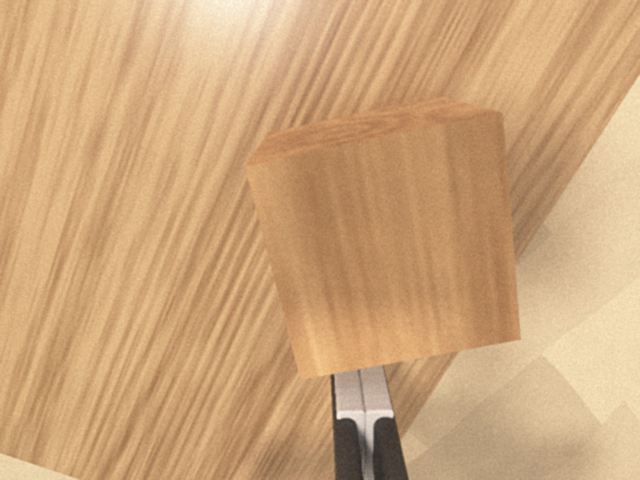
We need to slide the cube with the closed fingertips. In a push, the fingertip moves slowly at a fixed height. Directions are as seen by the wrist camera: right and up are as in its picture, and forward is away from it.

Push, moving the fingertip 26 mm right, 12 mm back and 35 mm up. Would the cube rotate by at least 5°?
Yes.

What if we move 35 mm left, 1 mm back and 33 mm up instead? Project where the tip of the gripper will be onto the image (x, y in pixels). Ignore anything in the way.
[246, 263]

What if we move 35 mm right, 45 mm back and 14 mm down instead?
[518, 471]

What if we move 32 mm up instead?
[354, 265]

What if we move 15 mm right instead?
[400, 363]

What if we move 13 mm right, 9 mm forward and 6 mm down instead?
[390, 374]
